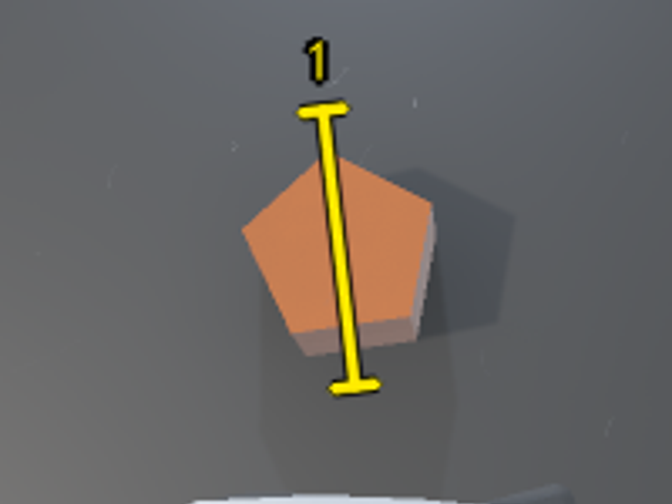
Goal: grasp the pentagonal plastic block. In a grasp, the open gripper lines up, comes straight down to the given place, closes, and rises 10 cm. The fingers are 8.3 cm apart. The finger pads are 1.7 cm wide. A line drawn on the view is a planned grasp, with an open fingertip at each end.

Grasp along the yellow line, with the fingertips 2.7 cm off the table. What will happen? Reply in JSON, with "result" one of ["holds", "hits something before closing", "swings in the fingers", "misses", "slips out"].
{"result": "holds"}
